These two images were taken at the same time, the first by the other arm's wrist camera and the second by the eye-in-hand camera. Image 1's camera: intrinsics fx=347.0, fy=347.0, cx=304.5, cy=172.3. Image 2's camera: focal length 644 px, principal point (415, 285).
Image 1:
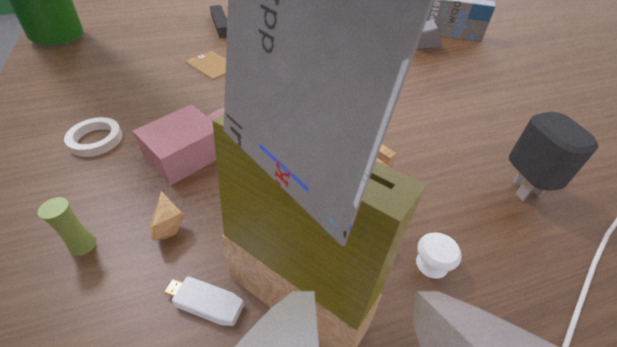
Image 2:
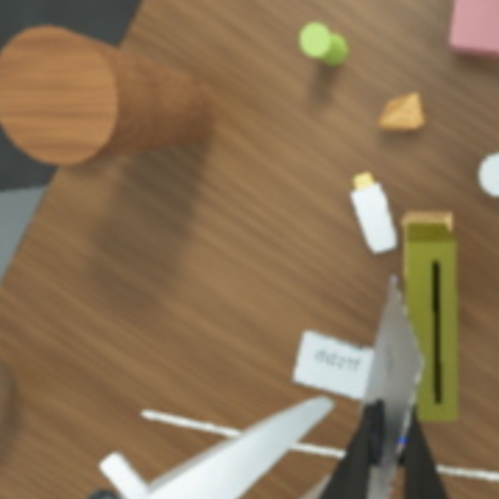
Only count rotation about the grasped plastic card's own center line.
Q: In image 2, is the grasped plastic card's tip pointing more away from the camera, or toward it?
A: Away
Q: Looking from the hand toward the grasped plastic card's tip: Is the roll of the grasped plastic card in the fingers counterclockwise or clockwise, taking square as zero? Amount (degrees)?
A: Clockwise, 13.6°
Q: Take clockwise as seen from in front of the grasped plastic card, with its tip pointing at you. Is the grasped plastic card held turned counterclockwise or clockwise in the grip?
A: Counterclockwise
